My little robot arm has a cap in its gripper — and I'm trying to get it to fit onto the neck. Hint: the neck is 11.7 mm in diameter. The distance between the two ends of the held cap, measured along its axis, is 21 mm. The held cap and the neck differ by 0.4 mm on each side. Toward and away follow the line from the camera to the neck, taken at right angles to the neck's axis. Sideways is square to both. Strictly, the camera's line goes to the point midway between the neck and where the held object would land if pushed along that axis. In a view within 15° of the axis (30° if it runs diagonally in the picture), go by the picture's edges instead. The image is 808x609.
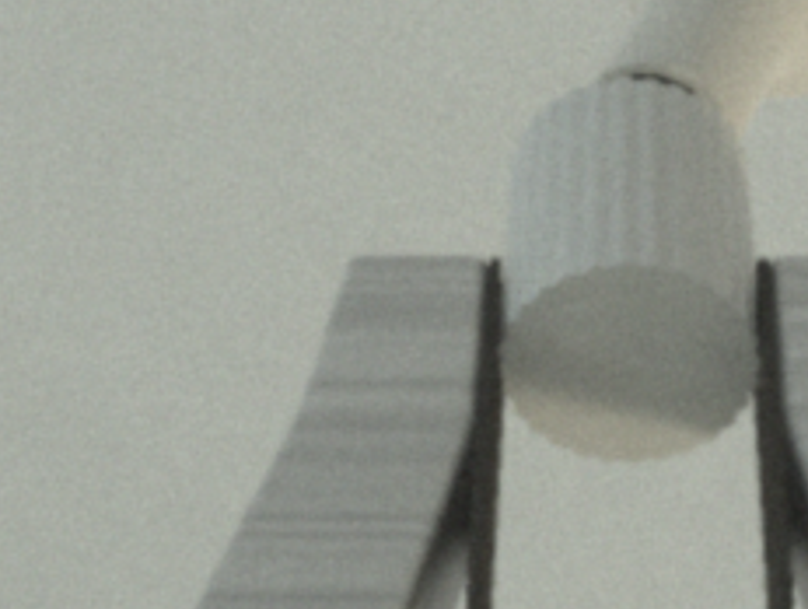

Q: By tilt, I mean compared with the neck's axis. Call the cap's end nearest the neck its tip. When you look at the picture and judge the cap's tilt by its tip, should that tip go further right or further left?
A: The tip should go further right.

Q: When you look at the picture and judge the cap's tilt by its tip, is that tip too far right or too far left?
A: The tip is too far left.

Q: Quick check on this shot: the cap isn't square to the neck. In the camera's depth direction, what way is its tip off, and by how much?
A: Away from the camera, 9°

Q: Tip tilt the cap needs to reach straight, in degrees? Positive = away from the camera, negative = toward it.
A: -9°

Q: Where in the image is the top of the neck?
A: (658, 126)

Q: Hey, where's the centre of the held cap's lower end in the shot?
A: (629, 175)

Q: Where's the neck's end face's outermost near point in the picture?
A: (689, 74)

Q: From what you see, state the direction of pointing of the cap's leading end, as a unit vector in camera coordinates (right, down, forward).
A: [0.00, -0.57, 0.82]

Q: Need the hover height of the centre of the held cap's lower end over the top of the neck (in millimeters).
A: 6.2

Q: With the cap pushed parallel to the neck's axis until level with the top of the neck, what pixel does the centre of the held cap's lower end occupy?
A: (657, 127)

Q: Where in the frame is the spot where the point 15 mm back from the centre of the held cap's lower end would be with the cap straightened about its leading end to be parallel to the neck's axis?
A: (554, 301)

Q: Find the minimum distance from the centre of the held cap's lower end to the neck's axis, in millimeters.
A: 0.1
